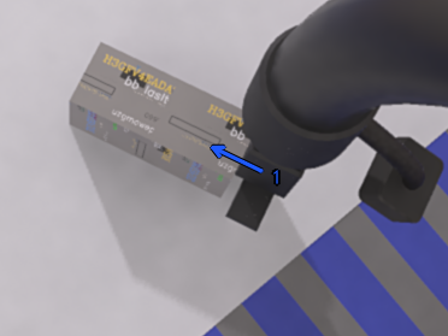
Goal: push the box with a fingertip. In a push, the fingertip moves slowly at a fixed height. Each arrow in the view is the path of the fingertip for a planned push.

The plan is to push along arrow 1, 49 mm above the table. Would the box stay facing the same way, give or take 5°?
Yes
